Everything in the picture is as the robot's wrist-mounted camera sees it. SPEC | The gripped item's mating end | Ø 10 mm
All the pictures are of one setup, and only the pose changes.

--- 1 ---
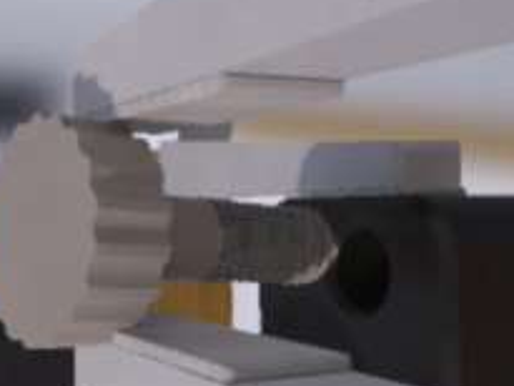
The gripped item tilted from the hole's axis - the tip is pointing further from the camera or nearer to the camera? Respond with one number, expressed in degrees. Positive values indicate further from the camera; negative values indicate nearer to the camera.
11
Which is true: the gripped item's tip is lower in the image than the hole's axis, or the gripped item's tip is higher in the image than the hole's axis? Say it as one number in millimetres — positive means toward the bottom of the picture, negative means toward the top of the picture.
-3.5
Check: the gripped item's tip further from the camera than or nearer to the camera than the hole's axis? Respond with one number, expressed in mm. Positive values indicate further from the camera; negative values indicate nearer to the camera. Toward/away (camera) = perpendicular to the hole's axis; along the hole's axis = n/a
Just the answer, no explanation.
0.6
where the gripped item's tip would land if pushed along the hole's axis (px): [351, 244]
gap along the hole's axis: 7.6 mm

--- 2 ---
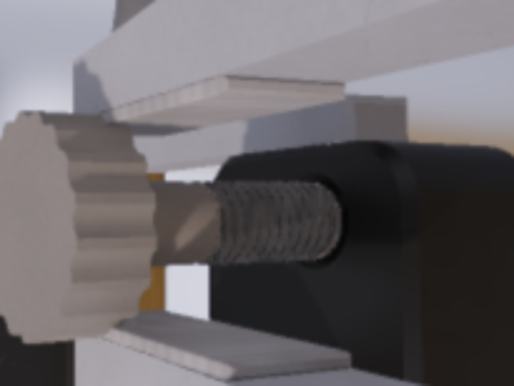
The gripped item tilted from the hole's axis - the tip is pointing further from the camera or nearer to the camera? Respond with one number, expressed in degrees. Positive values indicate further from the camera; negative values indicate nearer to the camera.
0
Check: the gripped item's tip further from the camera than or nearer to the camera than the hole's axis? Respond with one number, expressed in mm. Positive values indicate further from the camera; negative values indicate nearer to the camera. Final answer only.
-1.9
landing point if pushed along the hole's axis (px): [323, 220]
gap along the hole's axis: 1.6 mm
